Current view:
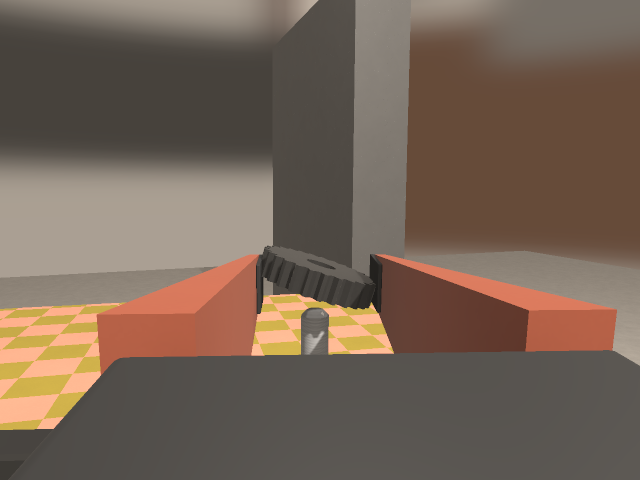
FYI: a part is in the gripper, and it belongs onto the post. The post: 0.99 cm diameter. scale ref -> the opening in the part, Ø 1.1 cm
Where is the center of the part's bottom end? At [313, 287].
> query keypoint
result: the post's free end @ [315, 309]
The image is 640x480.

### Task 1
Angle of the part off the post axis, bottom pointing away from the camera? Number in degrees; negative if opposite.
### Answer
-1

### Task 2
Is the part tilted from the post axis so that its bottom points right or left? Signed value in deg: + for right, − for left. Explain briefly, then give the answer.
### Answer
Bottom at [313, 287]
10 mm back along its center line: [322, 261]
If it were straight, that would be at [313, 259]
The difference has a component of 8.4 px right
At about 2.81 px/mm, that's 8.4 / 2.81 = 3.0 mm
Its tail end leans asin(3.0 / 10) = 17° that way, so its bottom points left
Final answer: -17

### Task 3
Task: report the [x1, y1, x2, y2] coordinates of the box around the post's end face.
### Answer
[306, 307, 323, 311]

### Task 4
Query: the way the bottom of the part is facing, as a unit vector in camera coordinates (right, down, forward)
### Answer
[-0.31, 0.95, 0.08]

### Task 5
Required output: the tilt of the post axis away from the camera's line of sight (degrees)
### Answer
75°

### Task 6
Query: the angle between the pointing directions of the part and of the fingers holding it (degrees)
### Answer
93°

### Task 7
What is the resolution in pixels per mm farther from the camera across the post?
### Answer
0.7

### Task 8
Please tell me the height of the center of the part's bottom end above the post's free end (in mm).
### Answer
7.9 mm

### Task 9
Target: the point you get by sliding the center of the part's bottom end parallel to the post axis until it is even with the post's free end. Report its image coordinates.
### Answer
[313, 309]
